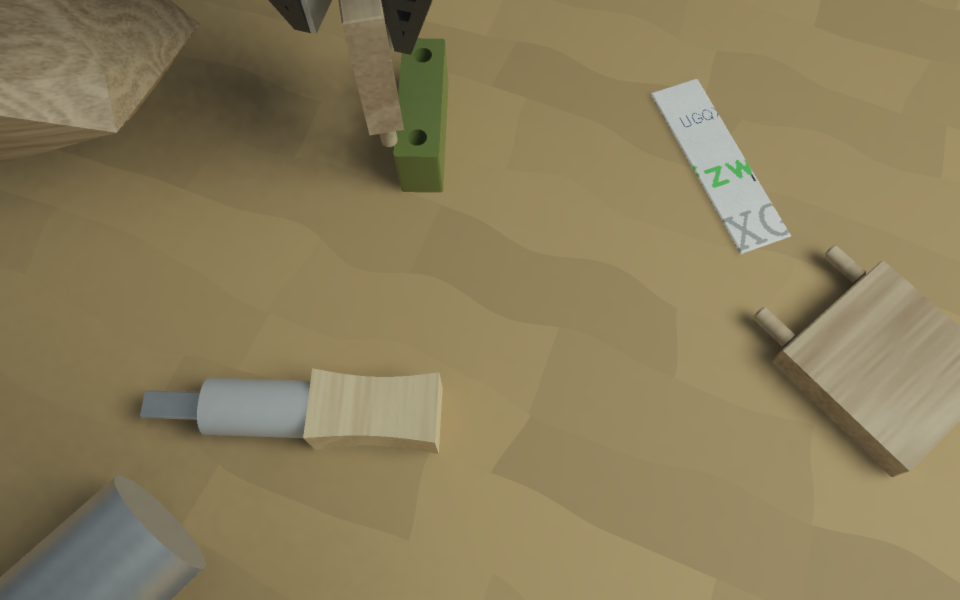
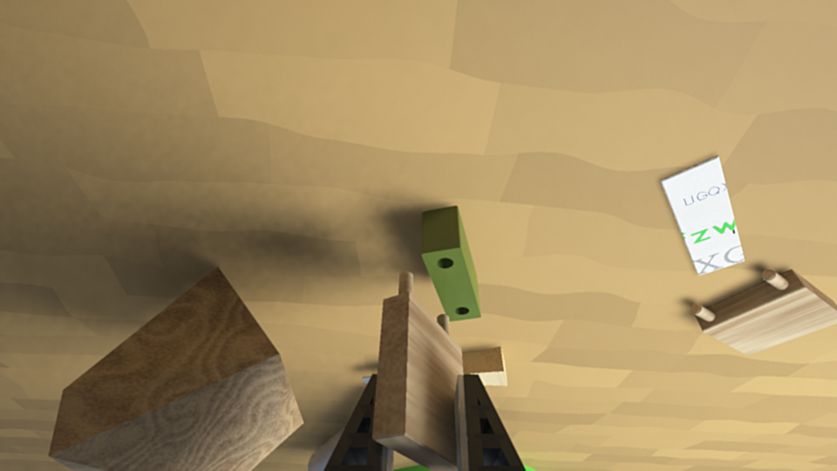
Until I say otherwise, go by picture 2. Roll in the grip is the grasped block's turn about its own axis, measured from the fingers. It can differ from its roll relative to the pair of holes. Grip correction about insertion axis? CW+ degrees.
+26°
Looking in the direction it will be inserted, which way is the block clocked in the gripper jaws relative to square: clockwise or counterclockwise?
Counterclockwise
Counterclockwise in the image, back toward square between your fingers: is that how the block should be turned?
No
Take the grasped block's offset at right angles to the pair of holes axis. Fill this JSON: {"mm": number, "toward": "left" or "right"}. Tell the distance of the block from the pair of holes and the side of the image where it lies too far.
{"mm": 9, "toward": "left"}
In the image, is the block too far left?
Yes
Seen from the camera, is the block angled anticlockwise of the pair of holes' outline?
Yes
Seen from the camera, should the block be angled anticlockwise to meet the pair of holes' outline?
No
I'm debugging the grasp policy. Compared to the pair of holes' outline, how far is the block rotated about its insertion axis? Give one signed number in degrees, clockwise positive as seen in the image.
-12°
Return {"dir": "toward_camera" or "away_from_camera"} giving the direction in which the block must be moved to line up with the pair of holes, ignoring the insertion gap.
{"dir": "toward_camera"}
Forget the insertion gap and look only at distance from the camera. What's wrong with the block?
Too far from the camera.
